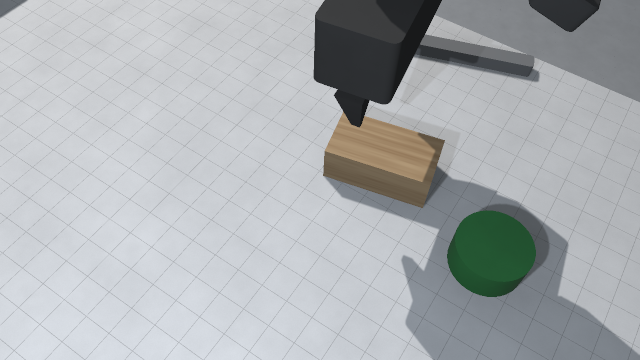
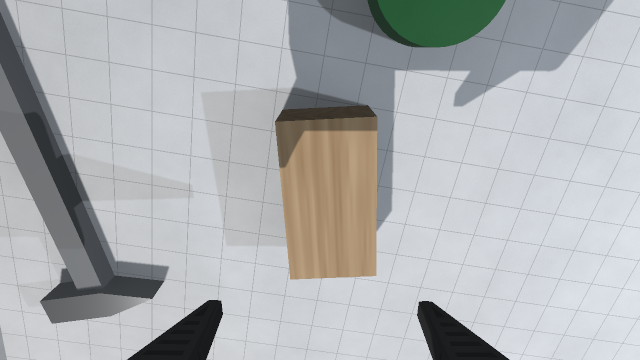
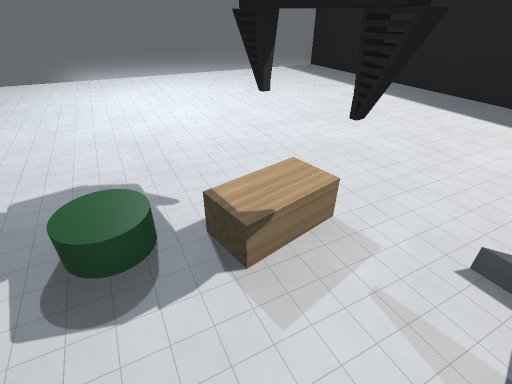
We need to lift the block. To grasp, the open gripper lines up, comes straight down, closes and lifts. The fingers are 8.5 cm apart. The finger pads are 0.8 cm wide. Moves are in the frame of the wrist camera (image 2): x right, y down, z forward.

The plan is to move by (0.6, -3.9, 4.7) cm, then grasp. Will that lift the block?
No.

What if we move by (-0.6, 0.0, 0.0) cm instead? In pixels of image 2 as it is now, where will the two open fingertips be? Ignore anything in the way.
(207, 307) and (403, 308)

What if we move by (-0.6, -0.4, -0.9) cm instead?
(202, 305) and (410, 306)
